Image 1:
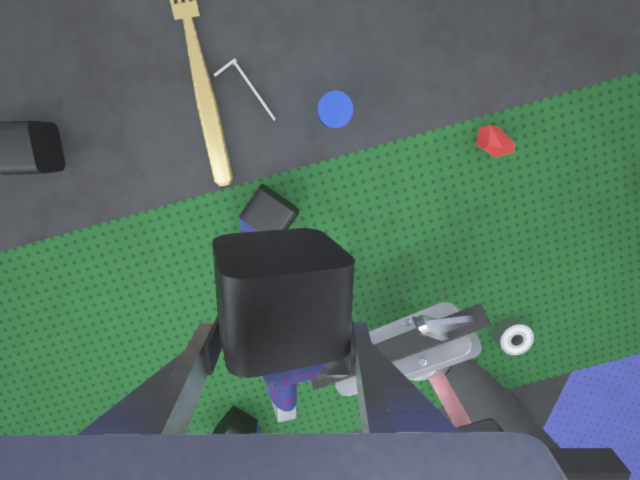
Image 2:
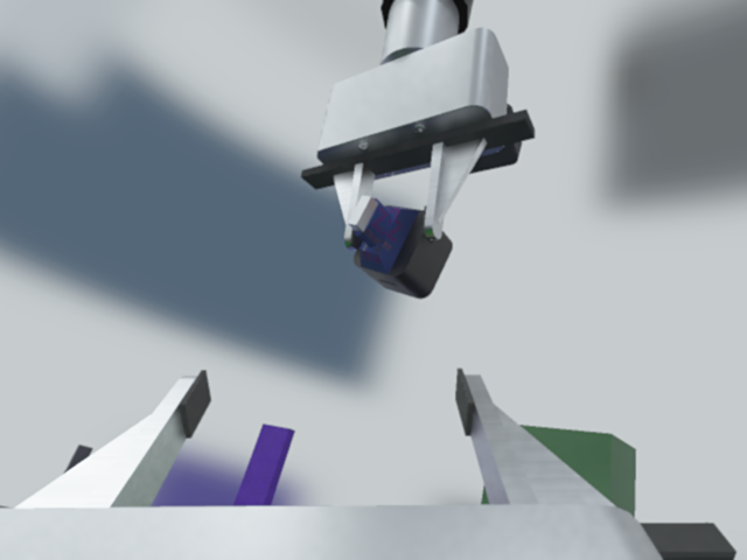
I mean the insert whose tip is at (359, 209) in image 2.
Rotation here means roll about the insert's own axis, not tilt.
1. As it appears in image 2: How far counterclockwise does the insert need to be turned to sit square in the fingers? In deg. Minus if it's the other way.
+19
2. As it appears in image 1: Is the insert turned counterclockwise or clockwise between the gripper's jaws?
Counterclockwise
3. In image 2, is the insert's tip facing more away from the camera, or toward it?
Toward
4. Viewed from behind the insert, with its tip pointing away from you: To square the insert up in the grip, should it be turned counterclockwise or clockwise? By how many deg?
19 deg clockwise
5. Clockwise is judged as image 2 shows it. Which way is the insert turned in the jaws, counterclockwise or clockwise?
Clockwise
